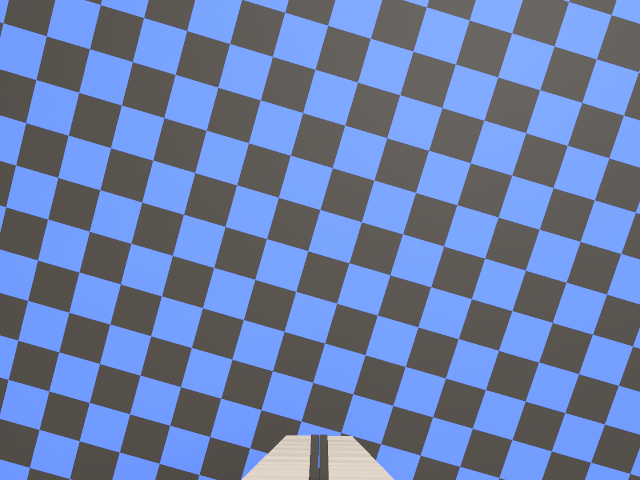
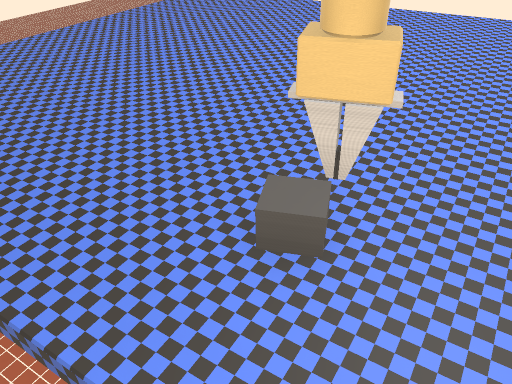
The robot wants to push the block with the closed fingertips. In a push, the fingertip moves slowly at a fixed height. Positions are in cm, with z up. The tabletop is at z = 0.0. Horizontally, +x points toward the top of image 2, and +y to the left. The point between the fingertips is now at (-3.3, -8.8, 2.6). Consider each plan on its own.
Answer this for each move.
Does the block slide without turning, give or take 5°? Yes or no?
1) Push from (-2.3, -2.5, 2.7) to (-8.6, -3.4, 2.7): No
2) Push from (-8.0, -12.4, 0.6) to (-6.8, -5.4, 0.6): No
